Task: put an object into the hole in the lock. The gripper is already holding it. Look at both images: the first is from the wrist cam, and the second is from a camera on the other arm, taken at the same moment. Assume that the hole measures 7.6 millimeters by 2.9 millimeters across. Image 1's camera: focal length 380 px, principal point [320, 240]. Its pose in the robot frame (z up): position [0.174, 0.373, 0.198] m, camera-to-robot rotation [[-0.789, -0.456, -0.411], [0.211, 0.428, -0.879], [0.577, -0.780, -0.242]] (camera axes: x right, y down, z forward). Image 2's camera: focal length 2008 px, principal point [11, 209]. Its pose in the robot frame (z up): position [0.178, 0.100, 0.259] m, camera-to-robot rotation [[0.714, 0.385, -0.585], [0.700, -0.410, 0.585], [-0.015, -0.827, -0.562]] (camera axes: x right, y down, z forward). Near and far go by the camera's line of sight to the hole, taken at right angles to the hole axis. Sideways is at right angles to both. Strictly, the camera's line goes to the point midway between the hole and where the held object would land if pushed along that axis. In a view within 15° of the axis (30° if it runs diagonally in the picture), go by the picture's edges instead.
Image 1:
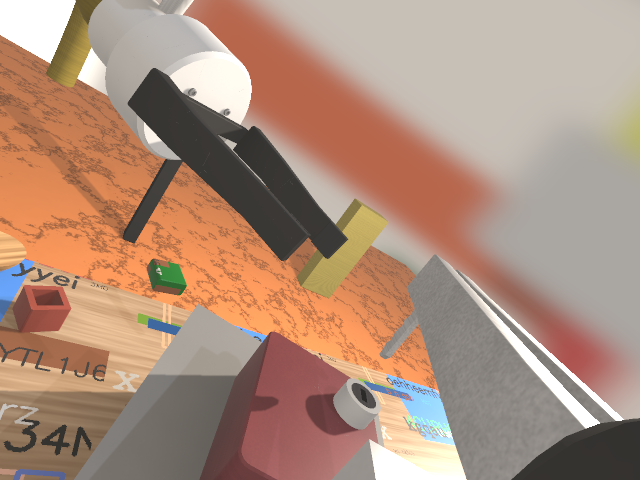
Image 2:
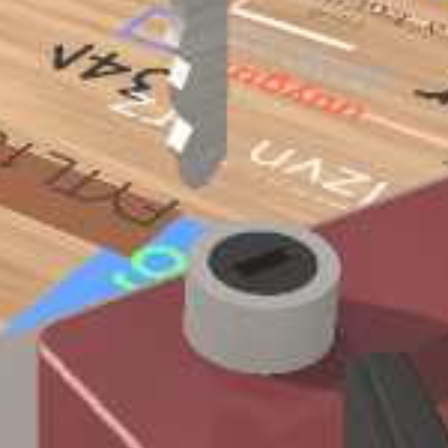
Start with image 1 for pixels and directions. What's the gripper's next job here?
Move the object 5.0 mm right and 9.4 mm to the near side. Then push it straight in.
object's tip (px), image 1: [382, 356]
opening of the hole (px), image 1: [363, 395]
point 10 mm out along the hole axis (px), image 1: [377, 379]
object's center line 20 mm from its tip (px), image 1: [409, 323]
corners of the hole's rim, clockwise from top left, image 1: [360, 388], [365, 391], [367, 403], [361, 399]
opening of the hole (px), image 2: [263, 262]
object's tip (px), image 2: [193, 181]
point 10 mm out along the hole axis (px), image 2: [267, 193]
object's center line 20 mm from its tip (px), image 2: [194, 30]
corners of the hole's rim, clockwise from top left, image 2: [230, 266], [281, 247], [295, 259], [244, 278]
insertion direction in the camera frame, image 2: [0.02, 0.83, 0.56]
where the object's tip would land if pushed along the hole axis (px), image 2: [189, 288]
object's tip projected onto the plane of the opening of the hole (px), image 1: [361, 379]
